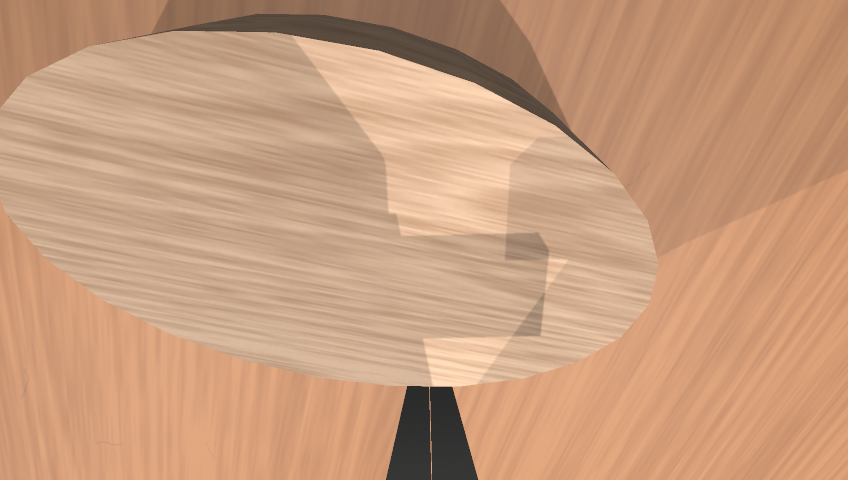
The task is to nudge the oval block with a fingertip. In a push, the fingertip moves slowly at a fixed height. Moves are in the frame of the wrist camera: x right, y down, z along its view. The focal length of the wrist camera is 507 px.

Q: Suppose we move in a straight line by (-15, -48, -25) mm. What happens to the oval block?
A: It slides along with almost no turn.

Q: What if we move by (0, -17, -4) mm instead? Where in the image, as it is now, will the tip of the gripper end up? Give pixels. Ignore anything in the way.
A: (429, 332)

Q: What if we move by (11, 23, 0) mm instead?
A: (467, 470)
